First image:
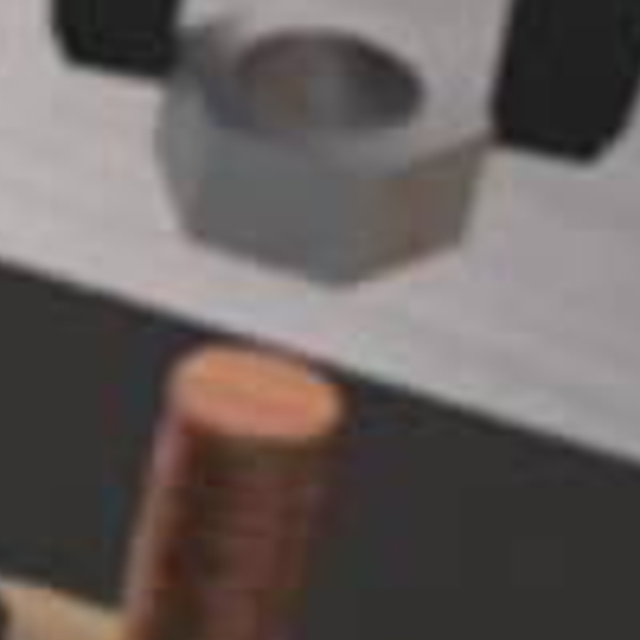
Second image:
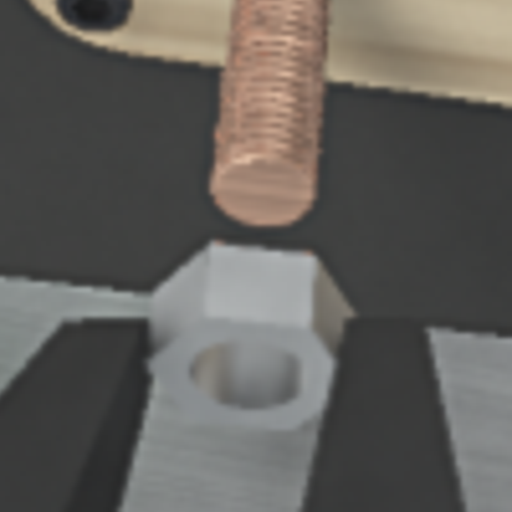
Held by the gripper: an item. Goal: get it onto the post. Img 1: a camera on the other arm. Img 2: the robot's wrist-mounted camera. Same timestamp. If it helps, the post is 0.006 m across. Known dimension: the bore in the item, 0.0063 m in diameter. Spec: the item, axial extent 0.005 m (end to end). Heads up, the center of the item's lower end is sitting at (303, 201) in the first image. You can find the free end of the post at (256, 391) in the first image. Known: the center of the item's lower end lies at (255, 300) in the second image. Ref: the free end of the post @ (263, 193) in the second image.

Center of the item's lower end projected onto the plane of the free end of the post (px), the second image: (265, 192)
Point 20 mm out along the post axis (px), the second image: (236, 473)
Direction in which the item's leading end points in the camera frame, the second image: [-0.01, -0.82, 0.58]
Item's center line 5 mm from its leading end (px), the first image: (331, 82)
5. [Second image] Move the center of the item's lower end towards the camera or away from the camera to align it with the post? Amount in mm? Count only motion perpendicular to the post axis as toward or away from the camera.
0 mm
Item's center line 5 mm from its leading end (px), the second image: (249, 373)
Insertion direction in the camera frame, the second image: [-0.01, -0.78, 0.62]
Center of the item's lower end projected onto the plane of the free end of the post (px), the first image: (259, 391)
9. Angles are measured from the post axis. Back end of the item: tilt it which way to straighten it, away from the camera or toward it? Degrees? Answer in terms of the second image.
Toward the camera, 3°
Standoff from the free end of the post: 8 mm
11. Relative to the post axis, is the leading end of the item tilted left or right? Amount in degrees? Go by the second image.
1° left
